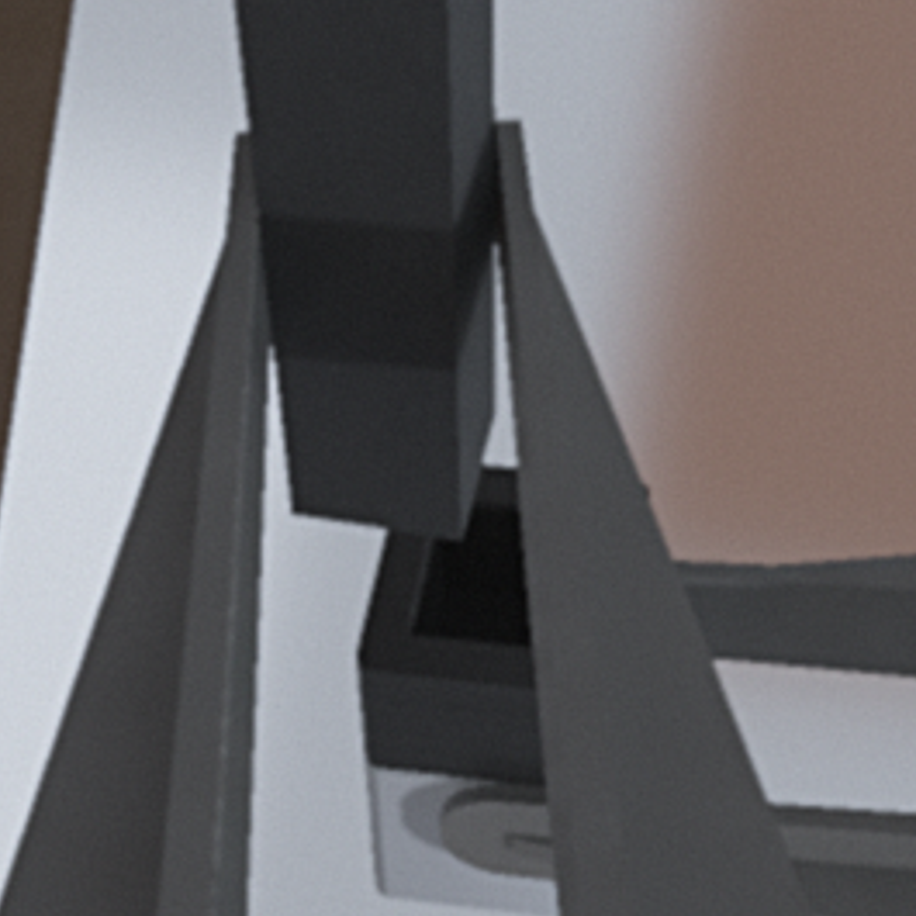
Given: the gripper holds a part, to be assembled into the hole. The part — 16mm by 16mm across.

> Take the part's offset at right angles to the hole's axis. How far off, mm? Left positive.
11.0 mm
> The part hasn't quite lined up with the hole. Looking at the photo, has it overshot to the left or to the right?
It has overshot to the left.
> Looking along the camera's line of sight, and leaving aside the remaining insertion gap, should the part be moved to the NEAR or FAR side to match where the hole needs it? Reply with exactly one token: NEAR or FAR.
FAR
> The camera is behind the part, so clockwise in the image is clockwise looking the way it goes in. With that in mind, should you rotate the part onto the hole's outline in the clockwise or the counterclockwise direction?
Rotate it in the counterclockwise direction.
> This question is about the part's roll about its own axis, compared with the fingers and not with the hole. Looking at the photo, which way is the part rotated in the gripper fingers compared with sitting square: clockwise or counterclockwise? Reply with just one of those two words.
clockwise
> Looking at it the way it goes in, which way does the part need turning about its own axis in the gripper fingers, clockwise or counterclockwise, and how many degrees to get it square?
15.3° counterclockwise
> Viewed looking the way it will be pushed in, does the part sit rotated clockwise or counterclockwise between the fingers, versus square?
clockwise
